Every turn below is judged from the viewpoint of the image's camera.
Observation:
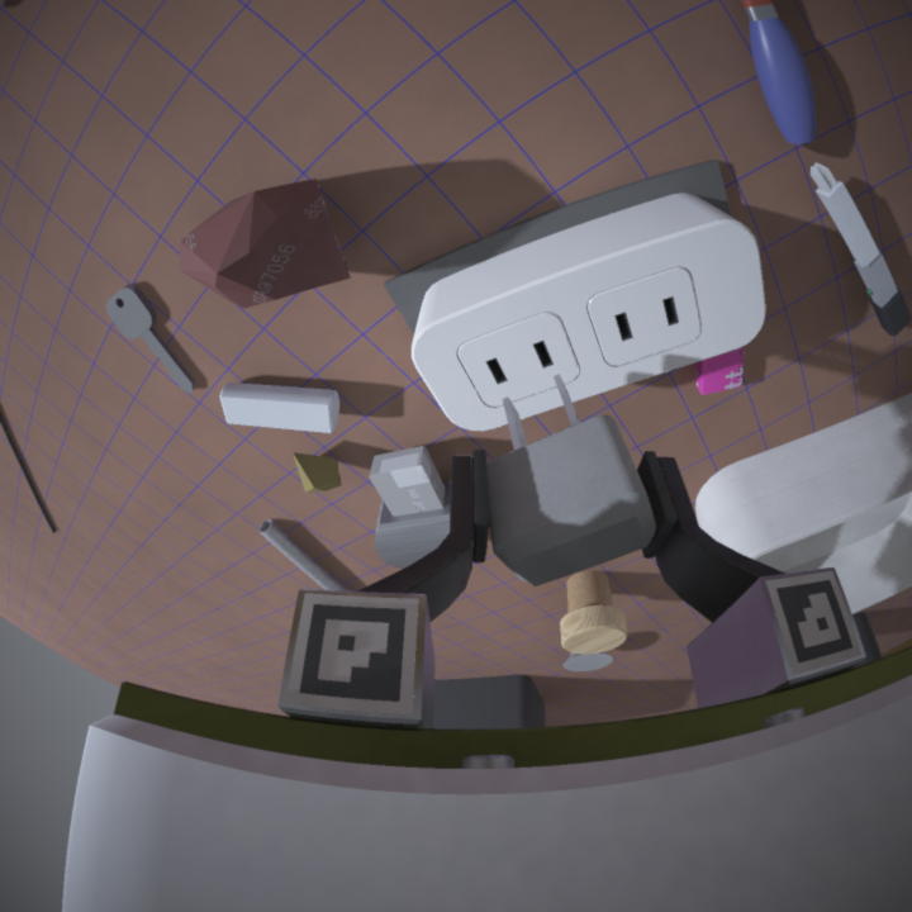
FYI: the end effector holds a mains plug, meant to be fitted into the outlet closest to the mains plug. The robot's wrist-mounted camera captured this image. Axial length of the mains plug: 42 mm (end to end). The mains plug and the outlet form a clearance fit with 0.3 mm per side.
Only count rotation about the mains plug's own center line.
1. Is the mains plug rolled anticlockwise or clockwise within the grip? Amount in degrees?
anticlockwise, 28.5°
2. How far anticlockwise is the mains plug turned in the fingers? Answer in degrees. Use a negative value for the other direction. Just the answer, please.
28.5
